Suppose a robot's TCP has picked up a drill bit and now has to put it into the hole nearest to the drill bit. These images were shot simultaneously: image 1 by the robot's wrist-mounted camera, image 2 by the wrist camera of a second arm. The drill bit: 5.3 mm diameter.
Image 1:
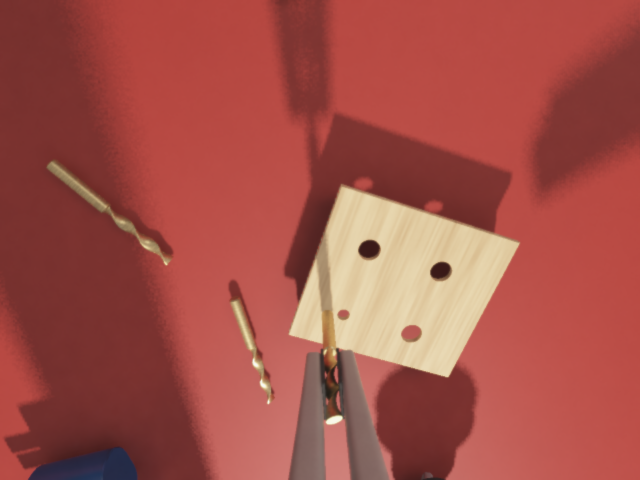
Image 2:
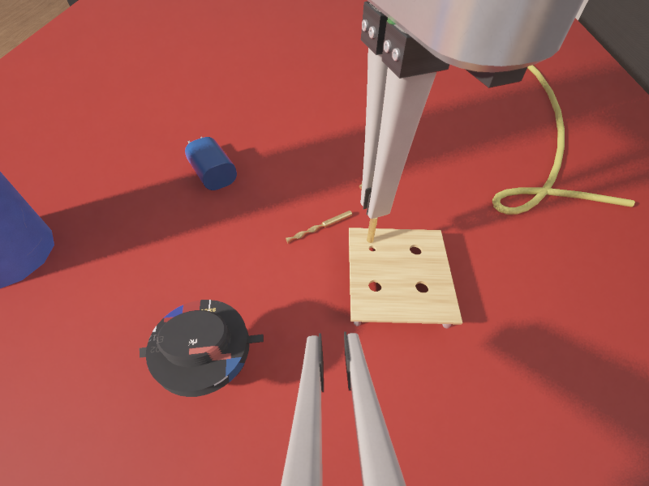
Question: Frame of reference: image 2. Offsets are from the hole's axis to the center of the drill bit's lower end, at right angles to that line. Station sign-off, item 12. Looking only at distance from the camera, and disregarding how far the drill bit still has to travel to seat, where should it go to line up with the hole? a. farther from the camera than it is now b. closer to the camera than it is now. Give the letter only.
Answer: b

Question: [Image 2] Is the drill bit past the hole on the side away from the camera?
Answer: Yes

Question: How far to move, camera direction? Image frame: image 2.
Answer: 6.6 mm toward the camera.

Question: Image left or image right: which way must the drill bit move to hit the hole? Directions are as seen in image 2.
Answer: Image right

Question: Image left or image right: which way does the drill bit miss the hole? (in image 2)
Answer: Image left
